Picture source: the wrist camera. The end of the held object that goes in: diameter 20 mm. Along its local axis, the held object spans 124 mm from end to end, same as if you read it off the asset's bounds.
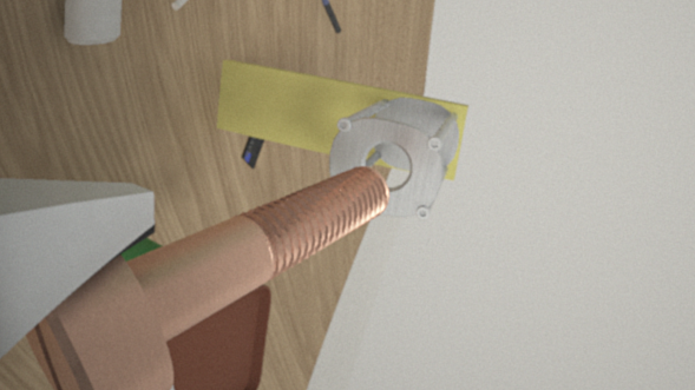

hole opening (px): [386, 166]
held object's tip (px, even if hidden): [367, 191]
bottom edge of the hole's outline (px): [388, 189]
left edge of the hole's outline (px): [364, 166]
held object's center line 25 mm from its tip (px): [327, 211]
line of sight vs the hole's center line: 21 degrees
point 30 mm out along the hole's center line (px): [367, 186]
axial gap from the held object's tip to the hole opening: 34 mm
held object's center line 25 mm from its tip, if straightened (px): [346, 214]
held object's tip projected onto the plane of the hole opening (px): [389, 167]
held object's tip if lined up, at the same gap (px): [364, 190]
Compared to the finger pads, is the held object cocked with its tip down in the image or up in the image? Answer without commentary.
up
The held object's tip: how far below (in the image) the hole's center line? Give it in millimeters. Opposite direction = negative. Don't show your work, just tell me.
0
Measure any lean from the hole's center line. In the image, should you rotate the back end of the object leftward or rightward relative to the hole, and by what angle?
Rightward, 17°
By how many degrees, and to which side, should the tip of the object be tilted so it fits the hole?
17° to the left
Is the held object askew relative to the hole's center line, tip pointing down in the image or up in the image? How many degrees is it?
1 degree down
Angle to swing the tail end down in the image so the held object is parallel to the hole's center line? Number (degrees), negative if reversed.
+1
